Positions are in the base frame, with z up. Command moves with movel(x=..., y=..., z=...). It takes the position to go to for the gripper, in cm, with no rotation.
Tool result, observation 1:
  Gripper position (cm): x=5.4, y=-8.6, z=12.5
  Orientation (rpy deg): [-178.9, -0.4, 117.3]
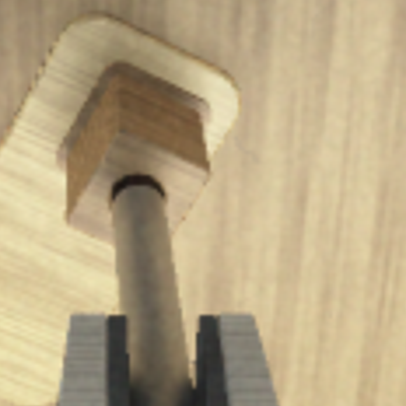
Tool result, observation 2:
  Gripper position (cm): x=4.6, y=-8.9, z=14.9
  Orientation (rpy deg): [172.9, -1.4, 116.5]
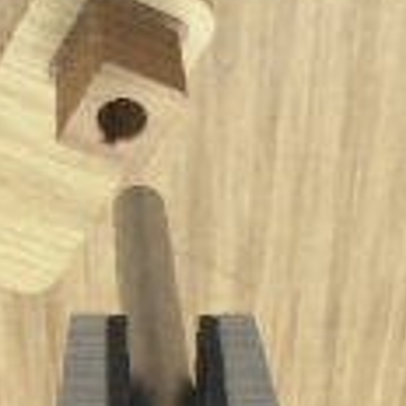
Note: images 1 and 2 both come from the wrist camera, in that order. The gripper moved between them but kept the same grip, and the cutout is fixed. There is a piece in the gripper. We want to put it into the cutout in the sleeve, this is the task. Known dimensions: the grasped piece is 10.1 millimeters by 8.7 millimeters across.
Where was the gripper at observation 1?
x=5.4, y=-8.6, z=12.5
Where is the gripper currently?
x=4.6, y=-8.9, z=14.9
